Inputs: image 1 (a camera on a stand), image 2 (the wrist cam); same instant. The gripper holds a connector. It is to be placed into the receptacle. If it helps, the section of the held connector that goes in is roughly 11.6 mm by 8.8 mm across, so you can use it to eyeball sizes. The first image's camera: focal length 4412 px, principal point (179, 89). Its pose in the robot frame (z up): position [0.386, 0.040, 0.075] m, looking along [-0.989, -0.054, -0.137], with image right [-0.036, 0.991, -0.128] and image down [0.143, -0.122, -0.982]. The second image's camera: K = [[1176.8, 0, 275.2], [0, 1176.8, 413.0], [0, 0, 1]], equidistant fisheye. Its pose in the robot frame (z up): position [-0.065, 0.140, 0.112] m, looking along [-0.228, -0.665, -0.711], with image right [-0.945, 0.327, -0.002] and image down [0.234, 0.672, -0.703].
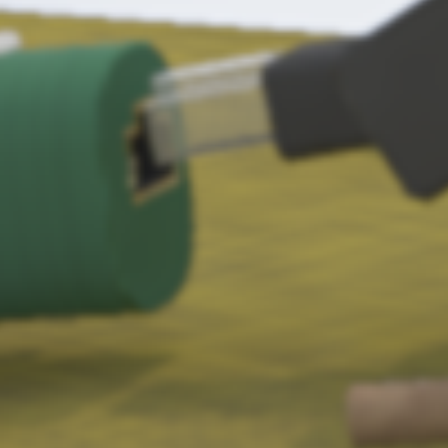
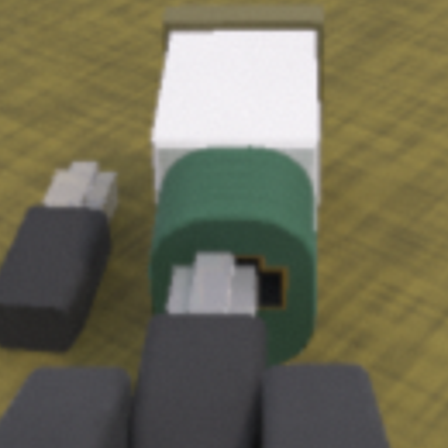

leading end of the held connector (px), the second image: (216, 285)
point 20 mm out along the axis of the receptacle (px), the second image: (238, 380)
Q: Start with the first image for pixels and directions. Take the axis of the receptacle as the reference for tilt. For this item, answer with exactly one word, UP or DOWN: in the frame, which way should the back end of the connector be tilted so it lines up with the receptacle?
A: DOWN
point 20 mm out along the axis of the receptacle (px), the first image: (317, 145)
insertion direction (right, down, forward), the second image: [0.01, -0.71, 0.70]
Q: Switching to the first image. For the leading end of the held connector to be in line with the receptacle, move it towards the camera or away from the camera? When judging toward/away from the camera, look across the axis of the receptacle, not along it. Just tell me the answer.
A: away
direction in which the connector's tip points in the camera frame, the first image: [-0.90, 0.16, 0.41]
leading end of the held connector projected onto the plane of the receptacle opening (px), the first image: (135, 127)
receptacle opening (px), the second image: (242, 288)
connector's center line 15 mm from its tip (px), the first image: (291, 103)
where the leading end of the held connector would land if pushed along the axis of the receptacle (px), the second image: (217, 267)
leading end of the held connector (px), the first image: (169, 125)
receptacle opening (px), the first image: (151, 156)
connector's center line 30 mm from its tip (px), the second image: (199, 417)
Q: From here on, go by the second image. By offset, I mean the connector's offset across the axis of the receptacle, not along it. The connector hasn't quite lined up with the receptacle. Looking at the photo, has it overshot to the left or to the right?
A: It has overshot to the left.
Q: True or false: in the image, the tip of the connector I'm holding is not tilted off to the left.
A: True
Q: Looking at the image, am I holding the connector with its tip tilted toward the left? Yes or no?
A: No
